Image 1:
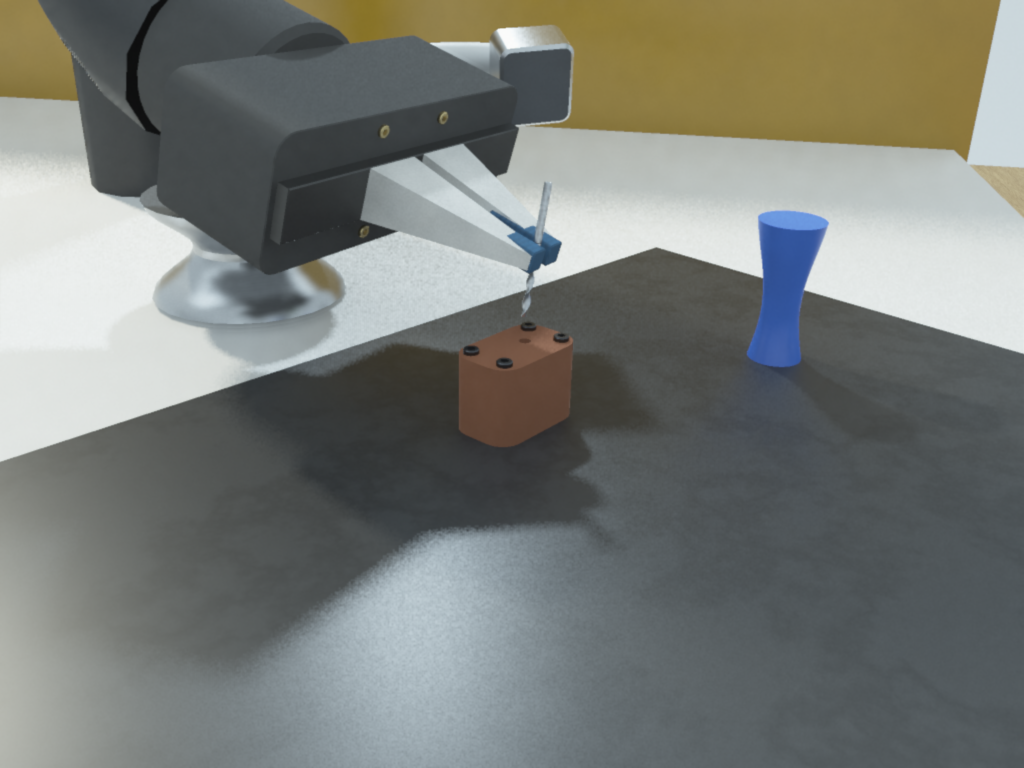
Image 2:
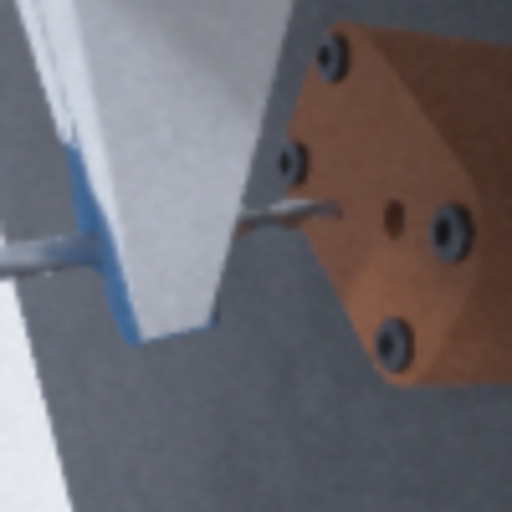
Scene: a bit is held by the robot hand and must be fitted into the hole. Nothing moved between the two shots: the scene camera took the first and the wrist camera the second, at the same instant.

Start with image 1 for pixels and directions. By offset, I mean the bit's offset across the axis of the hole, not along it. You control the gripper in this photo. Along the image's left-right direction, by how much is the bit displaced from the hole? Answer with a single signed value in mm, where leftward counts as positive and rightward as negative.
+0.7 mm
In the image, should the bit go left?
No
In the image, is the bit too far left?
Yes
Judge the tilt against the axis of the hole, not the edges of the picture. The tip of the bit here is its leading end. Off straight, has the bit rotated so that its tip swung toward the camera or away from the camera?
Toward the camera
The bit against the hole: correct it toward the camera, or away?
toward the camera
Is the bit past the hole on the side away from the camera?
Yes
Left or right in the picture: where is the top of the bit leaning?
Right
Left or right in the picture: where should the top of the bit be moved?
Left
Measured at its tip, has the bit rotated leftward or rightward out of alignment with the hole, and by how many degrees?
Leftward, 9°
